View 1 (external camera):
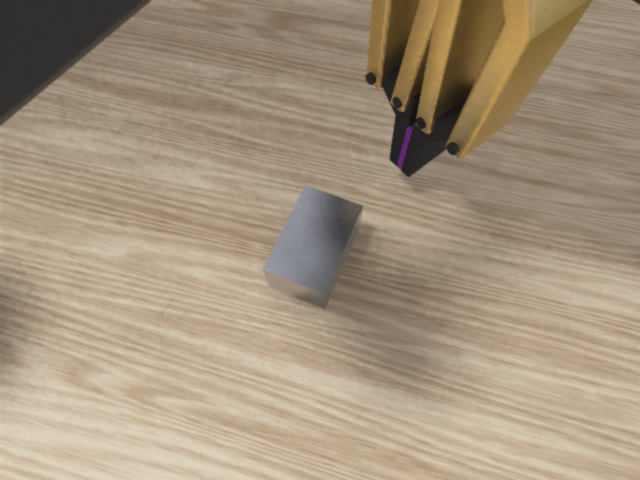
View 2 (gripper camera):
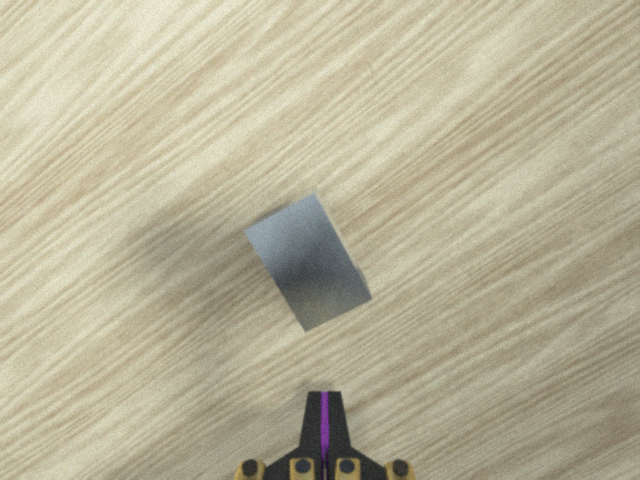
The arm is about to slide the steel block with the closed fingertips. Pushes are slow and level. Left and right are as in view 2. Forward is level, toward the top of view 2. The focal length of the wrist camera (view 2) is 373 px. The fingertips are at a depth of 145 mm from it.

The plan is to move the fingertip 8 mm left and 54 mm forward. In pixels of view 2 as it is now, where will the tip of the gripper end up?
(303, 287)

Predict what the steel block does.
It slides, and turns clockwise by about 15° (seen from above).
